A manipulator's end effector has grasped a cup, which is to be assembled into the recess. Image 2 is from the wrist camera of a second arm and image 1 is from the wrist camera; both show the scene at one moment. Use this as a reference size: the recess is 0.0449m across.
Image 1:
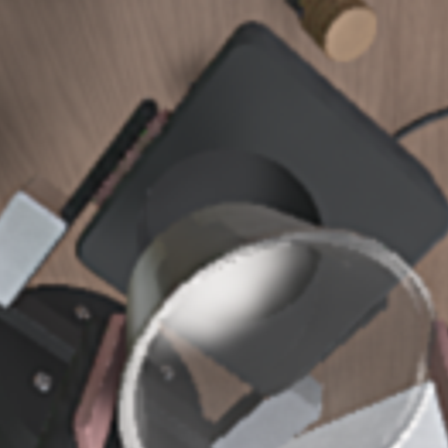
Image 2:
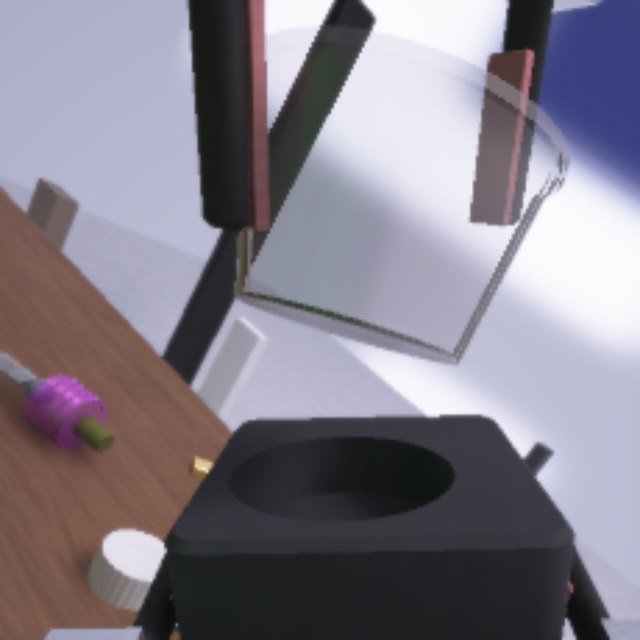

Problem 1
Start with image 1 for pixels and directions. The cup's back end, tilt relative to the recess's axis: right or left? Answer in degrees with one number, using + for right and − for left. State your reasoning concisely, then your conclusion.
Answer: Leading end at [226, 299]
30 mm back along its center line: [278, 375]
If it were straight, that would be at [214, 376]
The difference has a component of 63.8 px right
At about 5.81 px/mm, that's 63.8 / 5.81 = 11.0 mm
Its back end leans asin(11.0 / 30) = 22° that way, so its leading end points left
Answer: +22

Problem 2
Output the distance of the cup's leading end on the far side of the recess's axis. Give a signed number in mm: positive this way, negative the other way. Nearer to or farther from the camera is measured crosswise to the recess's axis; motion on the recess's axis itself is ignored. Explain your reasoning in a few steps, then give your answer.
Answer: Image 1: leading end at [226, 299], recess at [229, 241]
Image 2: leading end at [348, 332], recess at [342, 472]
Let g be the gap along the axis, d the offset away from image 1's camera, and s the offset to the right in image 1
s ≈ 1.5 mm
In image 1 it looks 12.0 mm out along the axis: 0.37 g + 0.93 d - 0.01 s = 12.0
In image 2 it looks 25.4 mm out along the axis: 0.93 g - 0.33 d + 0.17 s = 25.4
Solving: g = 27.7 mm, d = 1.9 mm
Answer: +1.9

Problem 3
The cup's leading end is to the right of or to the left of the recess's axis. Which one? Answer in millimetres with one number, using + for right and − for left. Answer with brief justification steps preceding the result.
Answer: Leading end at [226, 299], recess at [229, 241]
Gap along the axis ≈ 27.7 mm
Pushed straight in, it lands at [234, 249]
Its miss has a component of 6.2 px right
Scale that way ≈ 4.15 px/mm
Offset = 6.2 / 4.15 = 1.5 mm
Answer: +1.5
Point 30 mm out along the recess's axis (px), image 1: [220, 295]
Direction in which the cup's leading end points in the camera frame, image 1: [-0.32, -0.44, 0.84]
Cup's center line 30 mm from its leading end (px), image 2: [396, 164]
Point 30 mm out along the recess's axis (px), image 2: [336, 319]
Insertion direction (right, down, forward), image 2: [0.02, 0.93, 0.37]
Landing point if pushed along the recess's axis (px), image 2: [353, 473]
